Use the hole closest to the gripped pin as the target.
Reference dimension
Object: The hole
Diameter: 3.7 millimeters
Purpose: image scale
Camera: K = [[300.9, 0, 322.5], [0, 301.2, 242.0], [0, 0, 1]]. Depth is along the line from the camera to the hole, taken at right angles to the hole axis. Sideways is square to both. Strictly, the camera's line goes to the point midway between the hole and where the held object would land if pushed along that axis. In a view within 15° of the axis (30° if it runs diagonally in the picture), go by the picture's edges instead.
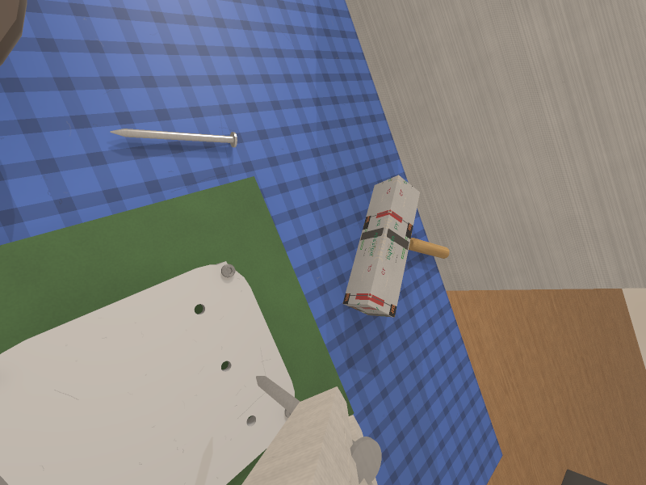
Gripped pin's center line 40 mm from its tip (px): (332,436)

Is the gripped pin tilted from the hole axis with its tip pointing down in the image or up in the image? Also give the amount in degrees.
Up, 3.4°
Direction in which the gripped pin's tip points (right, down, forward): [-0.55, 0.09, 0.83]
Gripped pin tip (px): (256,376)
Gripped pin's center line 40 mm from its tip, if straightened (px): (336,422)
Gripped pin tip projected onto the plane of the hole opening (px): (231,362)
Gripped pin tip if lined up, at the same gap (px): (250,381)
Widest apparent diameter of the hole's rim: 11 px
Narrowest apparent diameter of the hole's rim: 9 px
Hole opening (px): (226,366)
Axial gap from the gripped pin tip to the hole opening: 23.9 mm

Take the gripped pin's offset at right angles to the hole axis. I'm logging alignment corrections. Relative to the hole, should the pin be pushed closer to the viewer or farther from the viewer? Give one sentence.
It should be pushed closer to the viewer.

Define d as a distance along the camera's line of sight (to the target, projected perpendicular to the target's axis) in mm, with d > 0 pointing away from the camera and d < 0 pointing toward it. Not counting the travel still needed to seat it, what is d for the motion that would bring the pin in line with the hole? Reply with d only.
-0.9
